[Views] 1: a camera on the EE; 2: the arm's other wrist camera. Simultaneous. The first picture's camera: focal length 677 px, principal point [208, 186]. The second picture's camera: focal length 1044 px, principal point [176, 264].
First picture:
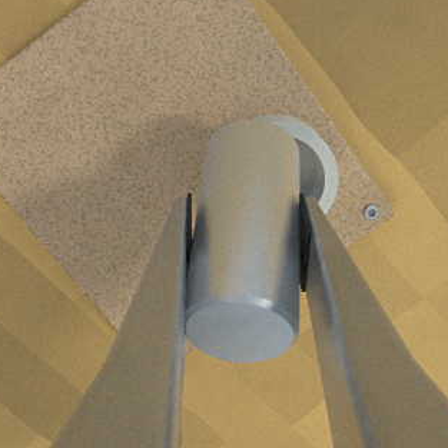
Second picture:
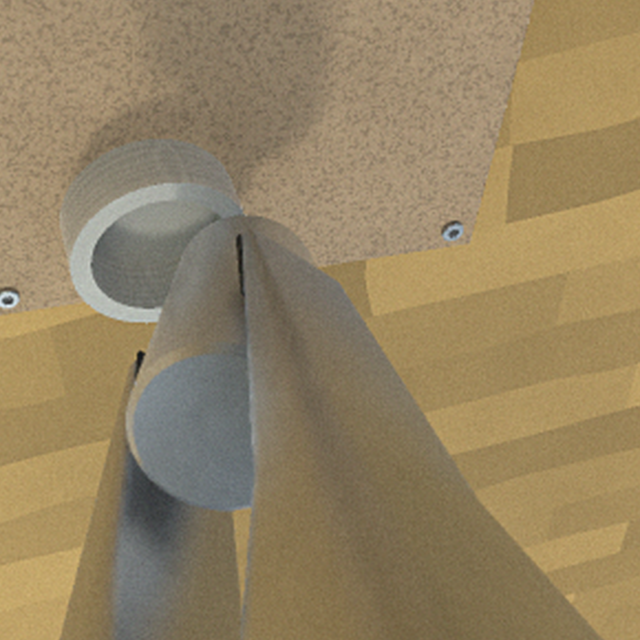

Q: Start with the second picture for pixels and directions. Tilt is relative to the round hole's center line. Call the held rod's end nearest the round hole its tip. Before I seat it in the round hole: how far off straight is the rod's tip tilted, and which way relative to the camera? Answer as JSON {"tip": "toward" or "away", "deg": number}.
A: {"tip": "away", "deg": 28}
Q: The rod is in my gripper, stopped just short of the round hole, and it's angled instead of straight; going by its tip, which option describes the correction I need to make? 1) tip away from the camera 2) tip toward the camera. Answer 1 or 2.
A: 2
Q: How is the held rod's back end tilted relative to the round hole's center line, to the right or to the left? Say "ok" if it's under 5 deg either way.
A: left
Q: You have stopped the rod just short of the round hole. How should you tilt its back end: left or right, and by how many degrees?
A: Right, 12°
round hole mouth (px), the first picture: [278, 181]
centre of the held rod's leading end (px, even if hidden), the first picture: [252, 152]
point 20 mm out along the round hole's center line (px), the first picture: [288, 203]
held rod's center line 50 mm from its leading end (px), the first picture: [240, 321]
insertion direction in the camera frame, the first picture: [-0.02, -0.27, 0.96]
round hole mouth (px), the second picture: [162, 256]
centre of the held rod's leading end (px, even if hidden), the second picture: [247, 279]
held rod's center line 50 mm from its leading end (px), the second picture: [220, 421]
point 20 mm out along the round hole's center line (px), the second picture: [188, 338]
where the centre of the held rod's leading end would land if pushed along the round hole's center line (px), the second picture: [233, 244]
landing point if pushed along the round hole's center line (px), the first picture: [249, 145]
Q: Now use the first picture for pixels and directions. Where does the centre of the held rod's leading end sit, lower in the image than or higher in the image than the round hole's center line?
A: higher
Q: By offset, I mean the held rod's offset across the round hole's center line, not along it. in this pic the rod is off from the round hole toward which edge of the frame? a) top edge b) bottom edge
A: a
